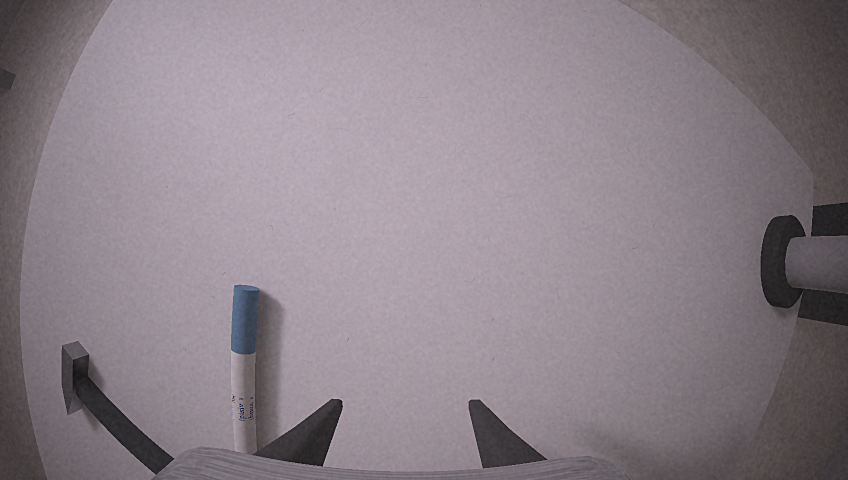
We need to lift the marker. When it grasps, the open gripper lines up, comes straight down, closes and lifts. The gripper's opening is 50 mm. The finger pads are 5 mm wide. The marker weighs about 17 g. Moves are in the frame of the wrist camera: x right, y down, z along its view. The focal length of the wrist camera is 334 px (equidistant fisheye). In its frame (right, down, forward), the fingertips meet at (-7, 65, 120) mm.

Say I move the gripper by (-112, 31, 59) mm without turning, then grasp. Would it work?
Yes.
